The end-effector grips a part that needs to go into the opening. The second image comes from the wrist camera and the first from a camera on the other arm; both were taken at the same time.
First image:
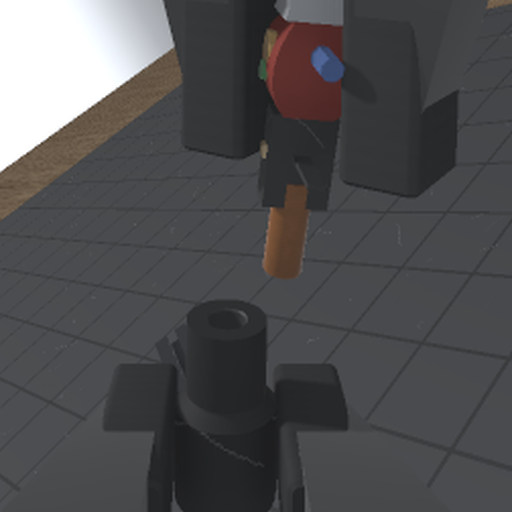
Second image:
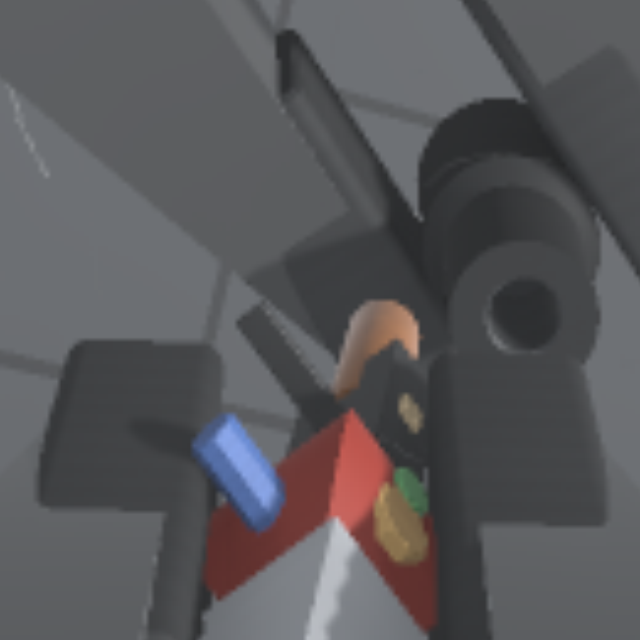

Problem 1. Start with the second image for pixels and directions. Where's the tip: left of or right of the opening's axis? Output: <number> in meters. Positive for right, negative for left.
-0.0096
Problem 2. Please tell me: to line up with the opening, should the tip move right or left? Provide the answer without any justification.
Right
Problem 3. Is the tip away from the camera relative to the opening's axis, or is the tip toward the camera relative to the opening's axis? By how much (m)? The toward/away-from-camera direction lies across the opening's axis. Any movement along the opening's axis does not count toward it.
Toward, 0.0049 m
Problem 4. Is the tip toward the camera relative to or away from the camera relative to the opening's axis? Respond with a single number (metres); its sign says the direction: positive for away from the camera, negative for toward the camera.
-0.0049
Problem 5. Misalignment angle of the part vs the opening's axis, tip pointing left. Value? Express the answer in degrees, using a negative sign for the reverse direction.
-7
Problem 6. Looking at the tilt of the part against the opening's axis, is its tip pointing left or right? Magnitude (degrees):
Right, 7°
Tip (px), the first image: (281, 269)
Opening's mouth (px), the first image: (226, 318)
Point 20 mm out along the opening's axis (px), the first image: (228, 171)
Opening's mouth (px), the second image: (524, 316)
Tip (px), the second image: (384, 333)
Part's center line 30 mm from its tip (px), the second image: (317, 610)
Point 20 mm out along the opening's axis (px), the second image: (552, 470)
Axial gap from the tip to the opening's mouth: 0.0108 m
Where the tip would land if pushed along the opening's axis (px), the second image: (382, 261)
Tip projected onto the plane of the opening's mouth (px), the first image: (280, 355)
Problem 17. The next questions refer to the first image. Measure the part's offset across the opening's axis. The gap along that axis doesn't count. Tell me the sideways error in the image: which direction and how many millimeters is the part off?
Right, 6.8 mm
